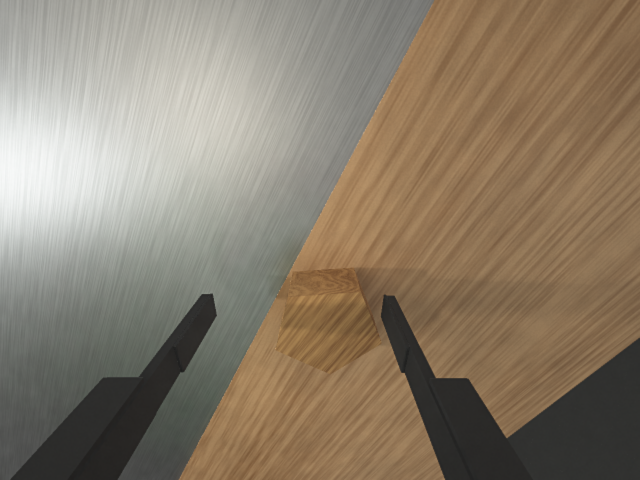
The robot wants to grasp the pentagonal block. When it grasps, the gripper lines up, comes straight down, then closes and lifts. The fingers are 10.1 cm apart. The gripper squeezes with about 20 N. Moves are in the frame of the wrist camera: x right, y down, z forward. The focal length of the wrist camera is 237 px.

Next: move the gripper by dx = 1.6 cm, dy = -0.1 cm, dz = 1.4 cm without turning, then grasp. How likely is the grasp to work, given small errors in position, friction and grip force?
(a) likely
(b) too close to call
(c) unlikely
a
